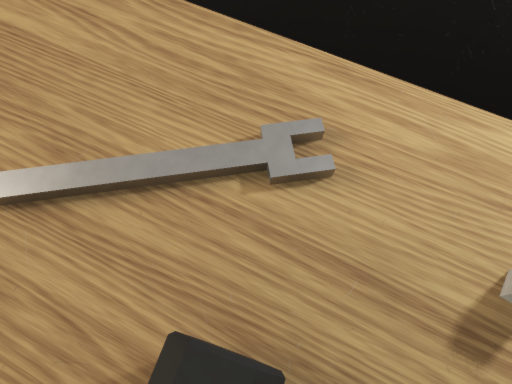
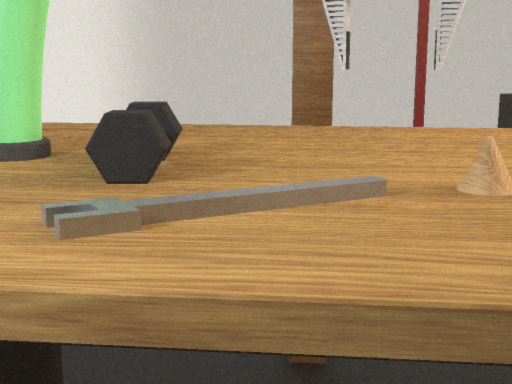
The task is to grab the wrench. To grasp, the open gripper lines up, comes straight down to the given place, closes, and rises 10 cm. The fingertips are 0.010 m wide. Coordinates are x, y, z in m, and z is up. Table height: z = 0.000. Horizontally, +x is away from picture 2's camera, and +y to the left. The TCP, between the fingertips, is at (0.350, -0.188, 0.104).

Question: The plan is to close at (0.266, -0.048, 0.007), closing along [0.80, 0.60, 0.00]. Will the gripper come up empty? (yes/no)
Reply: no
